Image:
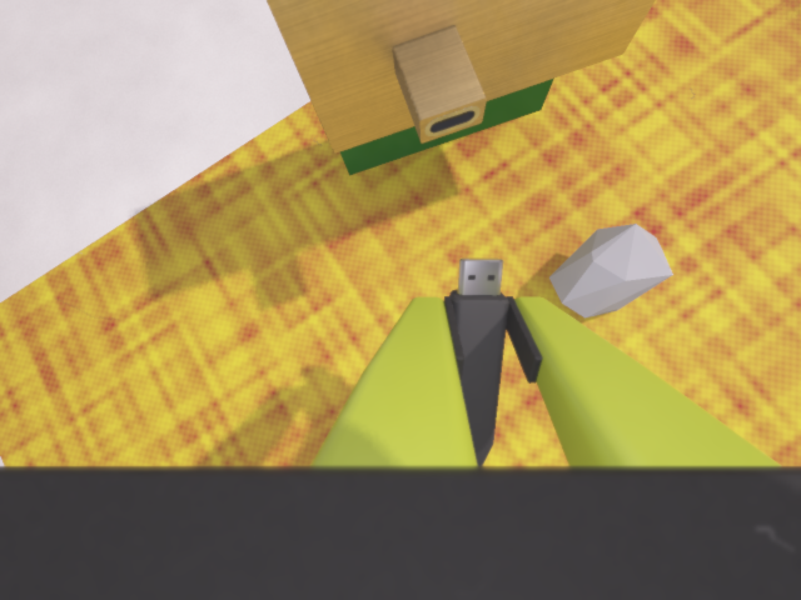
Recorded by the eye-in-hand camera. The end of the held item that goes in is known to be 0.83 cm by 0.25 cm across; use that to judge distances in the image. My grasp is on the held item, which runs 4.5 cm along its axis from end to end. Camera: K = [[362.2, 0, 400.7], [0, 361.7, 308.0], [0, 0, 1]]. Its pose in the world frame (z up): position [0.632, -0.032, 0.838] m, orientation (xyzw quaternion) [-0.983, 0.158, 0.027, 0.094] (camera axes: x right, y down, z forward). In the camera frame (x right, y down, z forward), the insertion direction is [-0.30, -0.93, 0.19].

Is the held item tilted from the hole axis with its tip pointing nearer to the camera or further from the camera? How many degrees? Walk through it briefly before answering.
If it were straight, the held item would be seen about 76° from end-on
It's seen about 99° from end-on
Its rear end leans 99 - 76 = 23° further from the camera, so its tip points nearer to the camera
Answer: nearer, 23°

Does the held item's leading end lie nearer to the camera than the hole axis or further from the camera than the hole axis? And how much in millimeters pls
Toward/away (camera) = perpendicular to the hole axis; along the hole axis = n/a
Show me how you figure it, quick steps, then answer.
Tip at (481, 258), hole at (452, 121)
Gap along the axis ≈ 24.8 mm
Pushed straight in, it lands at (438, 147)
Its miss has a component of 17.2 px further from the camera
Scale that way ≈ 2.99 px/mm
Offset = 17.2 / 2.99 = 5.8 mm
Answer: further, 5.8 mm

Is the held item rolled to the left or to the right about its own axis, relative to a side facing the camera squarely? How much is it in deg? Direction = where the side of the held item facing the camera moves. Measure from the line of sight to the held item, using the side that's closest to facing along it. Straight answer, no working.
right, 13°

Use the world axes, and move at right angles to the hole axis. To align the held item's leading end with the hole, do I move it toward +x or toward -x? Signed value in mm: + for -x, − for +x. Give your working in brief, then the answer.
Move to the right ≈ 4.1 mm, along [0.97, 0.00, 0.26]
Move further from the camera ≈ -5.7 mm, along [0.26, 0.00, -0.97]
x: 4.1 × 0.97 + -5.7 × 0.26 = 2.5 mm
Answer: -2.5

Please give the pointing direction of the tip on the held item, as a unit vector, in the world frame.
[0.32, 0.83, 0.46]

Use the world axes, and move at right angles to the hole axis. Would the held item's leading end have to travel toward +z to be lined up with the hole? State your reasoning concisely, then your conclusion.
Move to the right ≈ 4.1 mm, along [0.97, 0.00, 0.26]
Move further from the camera ≈ -5.7 mm, along [0.26, 0.00, -0.97]
z: 4.1 × 0.26 + -5.7 × -0.97 = 6.6 mm
Answer: yes

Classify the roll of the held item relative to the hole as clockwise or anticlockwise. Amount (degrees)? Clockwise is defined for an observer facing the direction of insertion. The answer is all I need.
0°

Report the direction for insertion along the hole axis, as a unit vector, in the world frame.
[0.00, 1.00, 0.00]
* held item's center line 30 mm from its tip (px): (470, 398)
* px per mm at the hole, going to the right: 5.7
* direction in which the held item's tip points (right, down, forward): [0.01, -0.95, -0.30]
